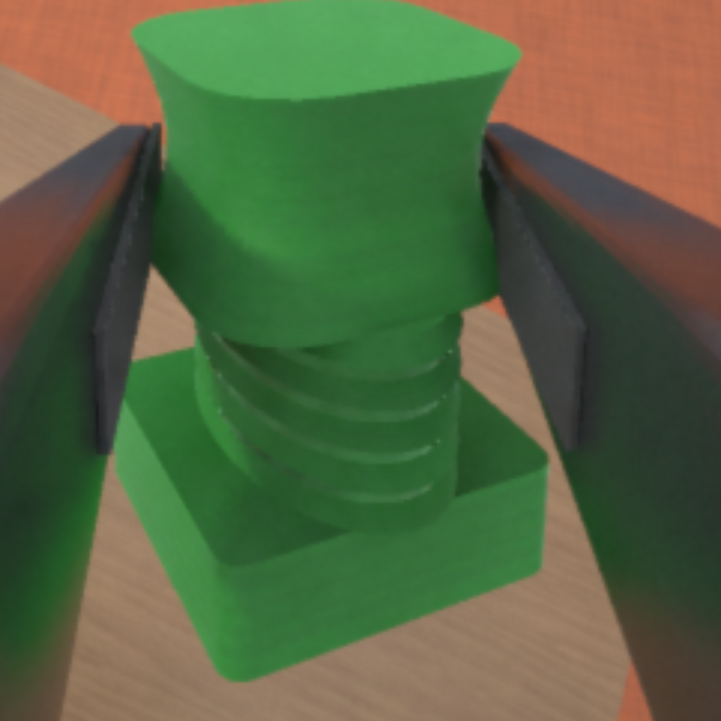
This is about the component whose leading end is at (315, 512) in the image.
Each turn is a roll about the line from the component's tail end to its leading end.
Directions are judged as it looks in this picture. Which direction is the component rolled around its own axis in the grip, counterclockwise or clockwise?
Counterclockwise
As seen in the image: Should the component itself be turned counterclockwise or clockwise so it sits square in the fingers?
Clockwise
